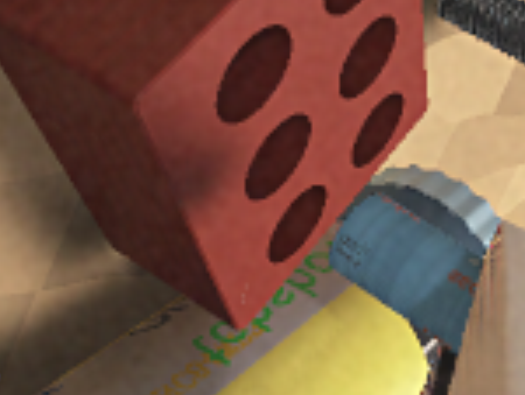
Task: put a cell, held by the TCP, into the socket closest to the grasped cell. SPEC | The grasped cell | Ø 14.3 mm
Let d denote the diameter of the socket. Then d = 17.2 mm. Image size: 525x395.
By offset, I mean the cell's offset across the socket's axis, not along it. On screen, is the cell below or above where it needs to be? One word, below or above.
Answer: below
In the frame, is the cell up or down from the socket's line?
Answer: It's down from the line in the frame.
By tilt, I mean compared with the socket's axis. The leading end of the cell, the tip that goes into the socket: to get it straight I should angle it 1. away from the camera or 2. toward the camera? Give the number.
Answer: 2
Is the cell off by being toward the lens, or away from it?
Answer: Toward the lens, 7.4 mm.
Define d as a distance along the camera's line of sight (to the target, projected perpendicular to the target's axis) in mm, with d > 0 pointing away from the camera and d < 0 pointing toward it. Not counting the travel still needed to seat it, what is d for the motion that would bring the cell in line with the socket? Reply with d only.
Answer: 7.4
